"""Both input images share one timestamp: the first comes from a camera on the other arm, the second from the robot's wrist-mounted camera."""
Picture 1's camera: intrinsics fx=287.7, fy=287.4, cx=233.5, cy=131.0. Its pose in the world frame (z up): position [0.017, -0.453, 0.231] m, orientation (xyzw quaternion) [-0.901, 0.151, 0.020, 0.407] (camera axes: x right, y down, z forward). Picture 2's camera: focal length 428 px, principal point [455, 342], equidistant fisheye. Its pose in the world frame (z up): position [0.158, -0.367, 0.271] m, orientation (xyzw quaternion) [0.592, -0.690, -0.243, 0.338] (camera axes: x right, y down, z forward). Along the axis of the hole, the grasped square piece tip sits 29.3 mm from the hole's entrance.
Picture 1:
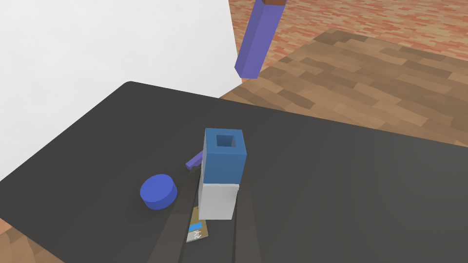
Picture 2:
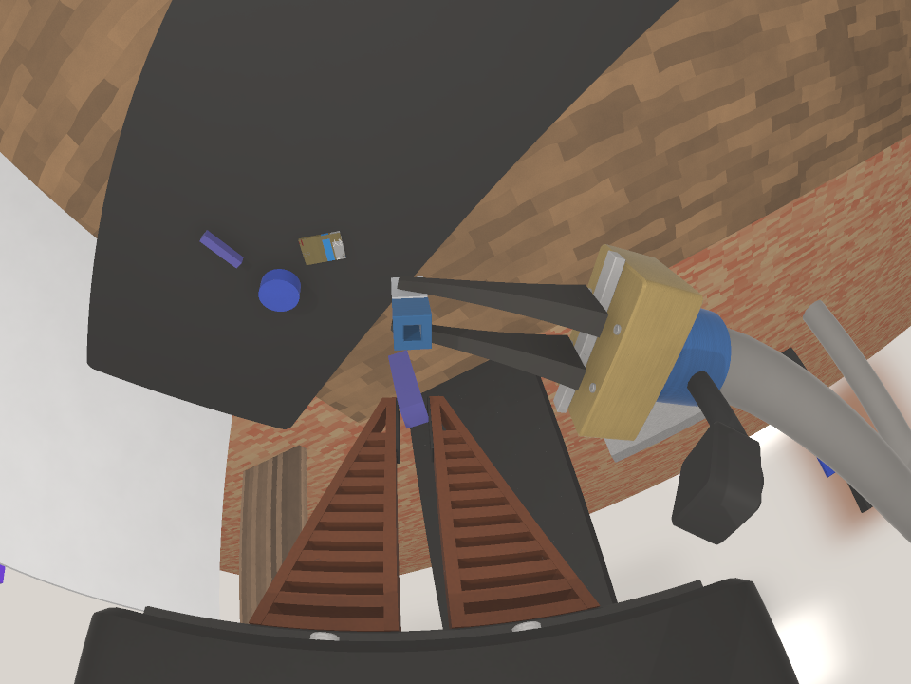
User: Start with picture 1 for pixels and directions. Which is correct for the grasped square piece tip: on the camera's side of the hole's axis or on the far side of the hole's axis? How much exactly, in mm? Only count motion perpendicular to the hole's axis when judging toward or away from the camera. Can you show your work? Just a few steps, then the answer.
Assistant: Picture 1: tip at [245, 73], hole at [225, 140]
Picture 2: tip at [400, 361], hole at [412, 333]
Let g be the gap along the axis, d the offset away from picture 1's camera, and s the offset to the right in picture 1
s ≈ 3.2 mm
In picture 1 it looks 27.1 mm out along the axis: 0.77 g + 0.63 d - 0.01 s = 27.1
In picture 2 it looks -5.8 mm across the axis (right is positive): -0.95 d + 0.3 s = -5.8
Solving: g = 29.4 mm, d = 7.1 mm
Final answer: Far side, 7.1 mm
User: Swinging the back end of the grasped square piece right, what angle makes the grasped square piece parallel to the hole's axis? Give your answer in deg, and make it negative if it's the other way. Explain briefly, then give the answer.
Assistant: Tip at [245, 73]
20 mm back along its center line: [262, 24]
If it were straight, that would be at [255, 21]
The difference has a component of 7.7 px right
At about 2.88 px/mm, that's 7.7 / 2.88 = 2.7 mm
Its back end leans asin(2.7 / 20) = 8° that way, so its tip points left
Final answer: -8
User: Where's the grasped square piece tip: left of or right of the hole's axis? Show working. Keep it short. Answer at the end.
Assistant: Tip at [245, 73], hole at [225, 140]
Gap along the axis ≈ 29.3 mm
Pushed straight in, it lands at [234, 131]
Its miss has a component of 7.3 px right
Scale that way ≈ 2.26 px/mm
Offset = 7.3 / 2.26 = 3.2 mm
Final answer: Right
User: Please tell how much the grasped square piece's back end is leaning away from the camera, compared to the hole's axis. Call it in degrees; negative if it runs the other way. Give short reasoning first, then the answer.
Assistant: If it were straight, the grasped square piece would be seen about 64° from end-on
It's seen about 62° from end-on
Its back end leans 64 - 62 = 2° towards the camera, so its tip points away from the camera
Final answer: -2
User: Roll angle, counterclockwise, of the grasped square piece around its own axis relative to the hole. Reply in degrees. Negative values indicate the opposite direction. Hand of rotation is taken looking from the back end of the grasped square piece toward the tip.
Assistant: 14
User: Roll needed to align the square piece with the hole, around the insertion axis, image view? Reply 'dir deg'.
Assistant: cw 14
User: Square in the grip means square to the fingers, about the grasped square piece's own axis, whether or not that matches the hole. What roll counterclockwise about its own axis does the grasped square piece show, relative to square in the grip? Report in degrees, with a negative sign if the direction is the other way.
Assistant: 14
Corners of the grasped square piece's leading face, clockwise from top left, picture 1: [234, 67], [250, 68], [257, 78], [240, 77]
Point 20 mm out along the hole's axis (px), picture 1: [232, 101]
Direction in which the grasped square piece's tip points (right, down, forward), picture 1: [-0.27, 0.72, 0.64]
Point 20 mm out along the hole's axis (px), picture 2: [415, 358]
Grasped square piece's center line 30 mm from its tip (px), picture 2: [411, 403]
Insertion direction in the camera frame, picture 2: [-0.15, -0.49, 0.86]
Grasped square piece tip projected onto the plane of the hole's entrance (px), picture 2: [397, 324]
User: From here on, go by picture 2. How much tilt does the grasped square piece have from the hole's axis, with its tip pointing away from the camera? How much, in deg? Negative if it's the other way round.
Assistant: 7
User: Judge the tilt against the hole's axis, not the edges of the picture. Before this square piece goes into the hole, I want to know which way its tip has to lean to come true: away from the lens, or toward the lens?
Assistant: Toward the lens
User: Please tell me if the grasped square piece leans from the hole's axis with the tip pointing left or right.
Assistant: Left
